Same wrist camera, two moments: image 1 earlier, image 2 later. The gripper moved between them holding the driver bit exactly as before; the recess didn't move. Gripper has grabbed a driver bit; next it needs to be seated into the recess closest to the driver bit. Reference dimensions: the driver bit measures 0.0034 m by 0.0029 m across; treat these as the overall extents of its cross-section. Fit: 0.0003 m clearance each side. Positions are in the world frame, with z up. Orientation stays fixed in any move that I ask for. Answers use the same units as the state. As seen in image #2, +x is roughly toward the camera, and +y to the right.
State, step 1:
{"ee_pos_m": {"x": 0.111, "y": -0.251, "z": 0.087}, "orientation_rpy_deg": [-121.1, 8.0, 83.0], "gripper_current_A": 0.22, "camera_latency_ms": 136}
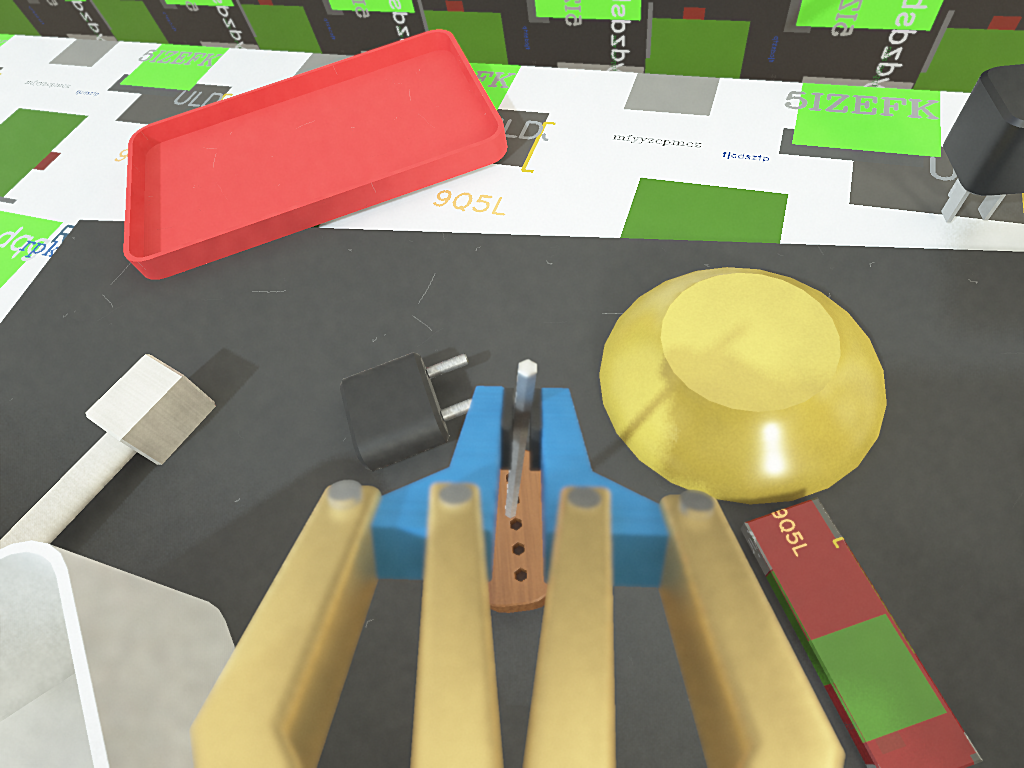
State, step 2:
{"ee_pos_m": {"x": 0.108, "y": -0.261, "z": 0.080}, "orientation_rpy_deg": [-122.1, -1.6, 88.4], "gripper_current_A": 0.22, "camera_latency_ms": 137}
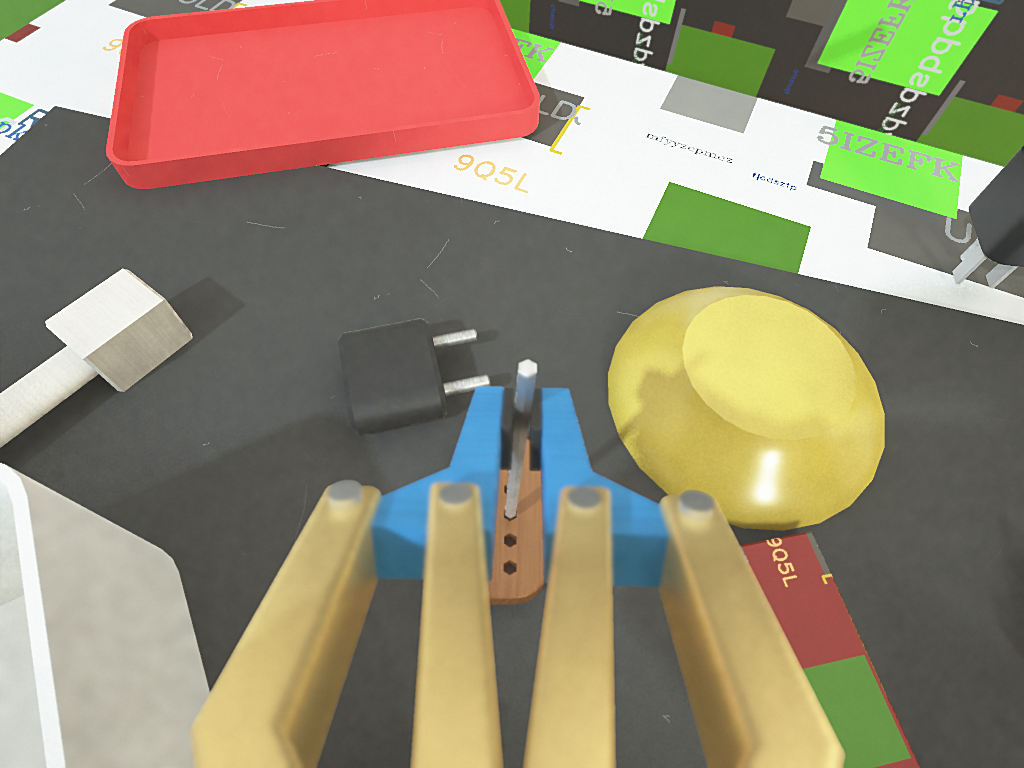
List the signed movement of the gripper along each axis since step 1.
{"x": -0.003, "y": -0.010, "z": -0.007}
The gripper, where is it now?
{"x": 0.108, "y": -0.261, "z": 0.080}
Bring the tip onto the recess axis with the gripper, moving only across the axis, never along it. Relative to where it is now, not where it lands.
{"x": -0.001, "y": 0.000, "z": 0.000}
